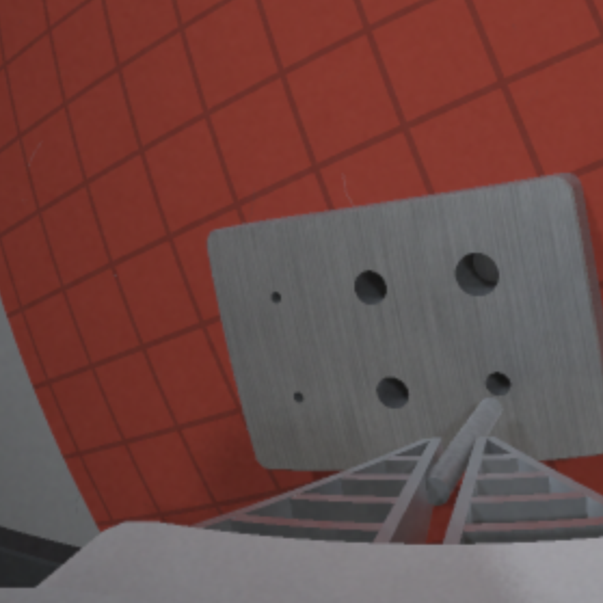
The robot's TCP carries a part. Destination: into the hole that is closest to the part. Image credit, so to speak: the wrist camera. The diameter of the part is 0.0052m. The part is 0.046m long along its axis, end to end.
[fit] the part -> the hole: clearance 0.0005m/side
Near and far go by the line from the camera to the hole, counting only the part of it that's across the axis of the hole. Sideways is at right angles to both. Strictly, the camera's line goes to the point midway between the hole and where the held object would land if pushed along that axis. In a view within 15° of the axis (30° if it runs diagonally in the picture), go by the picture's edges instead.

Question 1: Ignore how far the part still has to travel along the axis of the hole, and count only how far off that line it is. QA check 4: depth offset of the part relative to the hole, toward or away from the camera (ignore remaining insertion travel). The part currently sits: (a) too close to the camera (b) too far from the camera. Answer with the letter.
b

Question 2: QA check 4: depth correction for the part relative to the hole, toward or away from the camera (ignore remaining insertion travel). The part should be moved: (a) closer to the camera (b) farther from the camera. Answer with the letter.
a

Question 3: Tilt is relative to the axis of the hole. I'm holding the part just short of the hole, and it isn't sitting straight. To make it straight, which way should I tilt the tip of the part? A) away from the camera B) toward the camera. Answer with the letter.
B

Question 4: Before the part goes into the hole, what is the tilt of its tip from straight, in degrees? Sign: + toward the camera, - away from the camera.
-3°

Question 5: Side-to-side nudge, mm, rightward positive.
-1.4 mm

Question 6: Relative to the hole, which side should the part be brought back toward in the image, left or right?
Left
